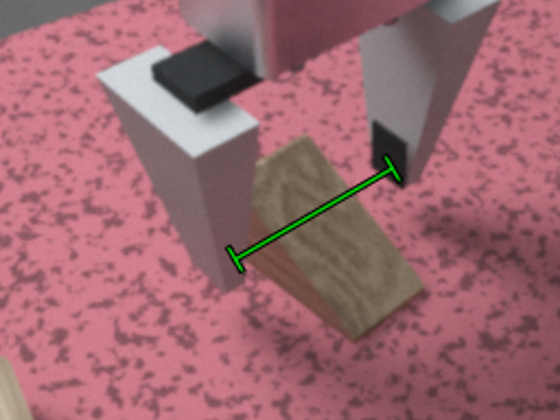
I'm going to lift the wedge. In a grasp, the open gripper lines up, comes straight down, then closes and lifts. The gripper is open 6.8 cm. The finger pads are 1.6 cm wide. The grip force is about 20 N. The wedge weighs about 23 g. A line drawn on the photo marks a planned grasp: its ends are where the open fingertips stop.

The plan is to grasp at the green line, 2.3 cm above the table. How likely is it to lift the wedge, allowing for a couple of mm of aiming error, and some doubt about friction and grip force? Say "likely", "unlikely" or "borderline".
likely
